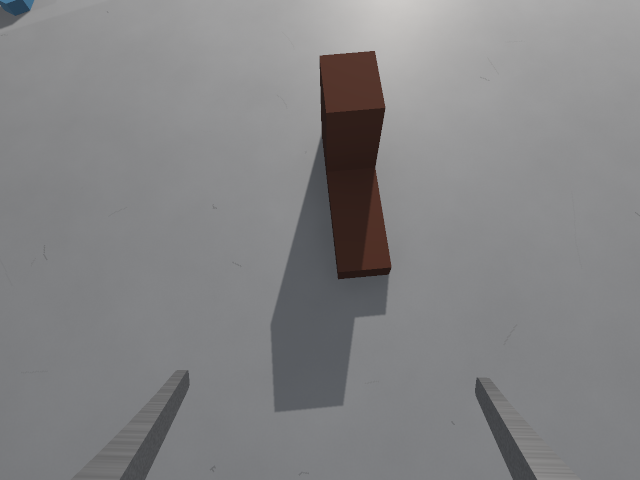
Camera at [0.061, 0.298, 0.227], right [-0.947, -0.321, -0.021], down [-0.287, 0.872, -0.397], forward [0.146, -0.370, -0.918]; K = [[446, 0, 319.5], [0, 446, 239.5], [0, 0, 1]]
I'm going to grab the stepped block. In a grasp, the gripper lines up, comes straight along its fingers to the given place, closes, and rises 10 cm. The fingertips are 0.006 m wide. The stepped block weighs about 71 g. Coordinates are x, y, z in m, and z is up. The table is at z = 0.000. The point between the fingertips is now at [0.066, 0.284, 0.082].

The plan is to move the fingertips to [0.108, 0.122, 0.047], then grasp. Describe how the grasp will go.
It's held firmly, and lifts cleanly.

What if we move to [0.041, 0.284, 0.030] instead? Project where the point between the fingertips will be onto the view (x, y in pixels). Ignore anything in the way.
[387, 414]

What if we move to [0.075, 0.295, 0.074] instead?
[292, 405]

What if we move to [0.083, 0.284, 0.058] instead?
[286, 370]

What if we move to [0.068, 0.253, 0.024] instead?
[346, 324]
